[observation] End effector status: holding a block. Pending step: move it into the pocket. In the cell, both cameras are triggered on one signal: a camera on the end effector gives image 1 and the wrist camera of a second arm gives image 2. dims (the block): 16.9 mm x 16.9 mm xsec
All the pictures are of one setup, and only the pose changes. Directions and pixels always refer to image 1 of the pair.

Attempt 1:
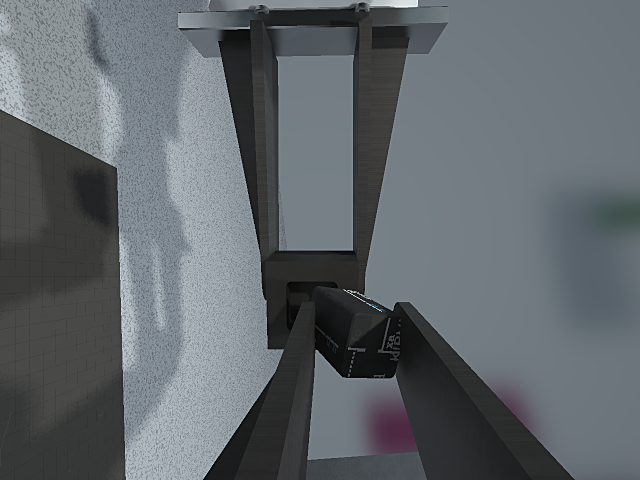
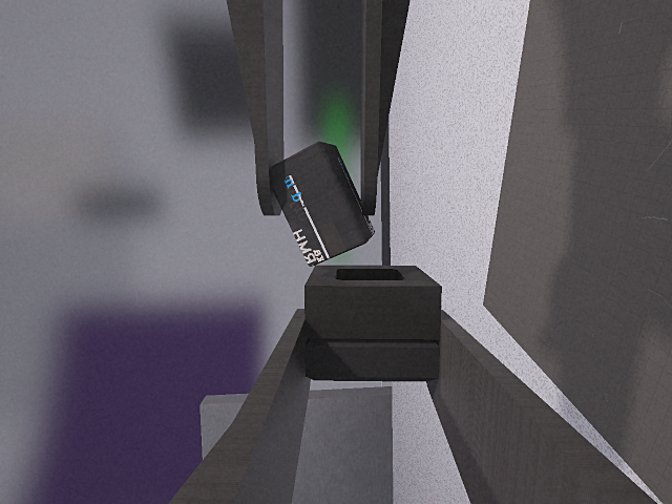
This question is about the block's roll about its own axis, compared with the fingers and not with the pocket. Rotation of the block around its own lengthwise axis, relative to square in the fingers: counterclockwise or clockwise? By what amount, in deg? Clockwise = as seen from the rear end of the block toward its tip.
Clockwise, 14.0°
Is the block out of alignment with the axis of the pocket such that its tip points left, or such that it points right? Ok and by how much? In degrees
Left, 24.8°
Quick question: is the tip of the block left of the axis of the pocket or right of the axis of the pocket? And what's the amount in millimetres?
Right, 7 mm
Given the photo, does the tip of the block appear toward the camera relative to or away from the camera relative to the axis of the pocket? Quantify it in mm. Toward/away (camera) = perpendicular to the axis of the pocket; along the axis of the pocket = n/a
Toward, 1 mm
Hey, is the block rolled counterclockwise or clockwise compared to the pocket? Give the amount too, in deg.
Clockwise, 13.9°
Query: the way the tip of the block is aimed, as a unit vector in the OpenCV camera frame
[-0.39, -0.13, 0.91]

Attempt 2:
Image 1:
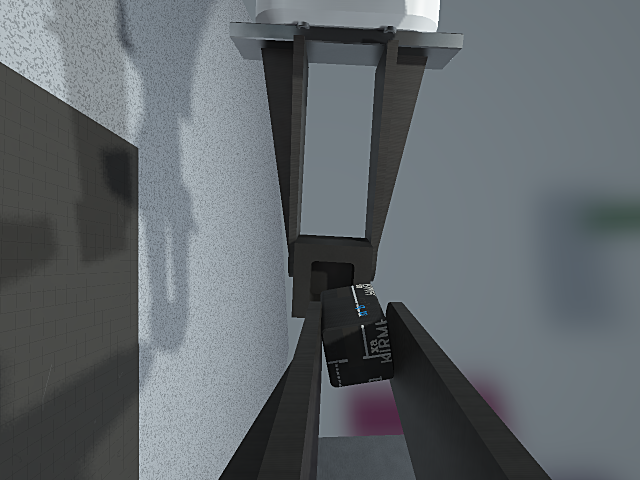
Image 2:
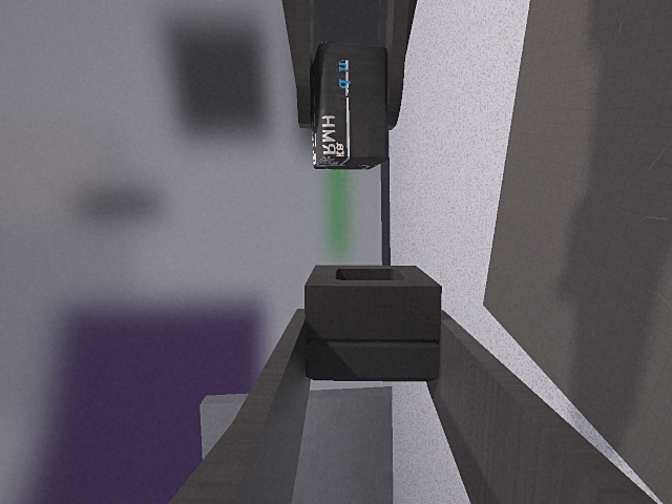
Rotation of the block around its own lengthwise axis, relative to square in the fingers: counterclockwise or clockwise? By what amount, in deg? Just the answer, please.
Counterclockwise, 9.6°
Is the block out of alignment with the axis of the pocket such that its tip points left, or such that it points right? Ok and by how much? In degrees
Left, 0.9°
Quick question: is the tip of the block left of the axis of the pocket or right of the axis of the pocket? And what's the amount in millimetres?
Right, 5 mm
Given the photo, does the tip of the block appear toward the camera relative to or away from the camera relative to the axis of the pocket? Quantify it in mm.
Away, 1 mm
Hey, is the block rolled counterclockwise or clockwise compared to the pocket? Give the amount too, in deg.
Counterclockwise, 13.1°
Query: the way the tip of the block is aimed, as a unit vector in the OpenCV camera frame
[0.00, -0.22, 0.97]
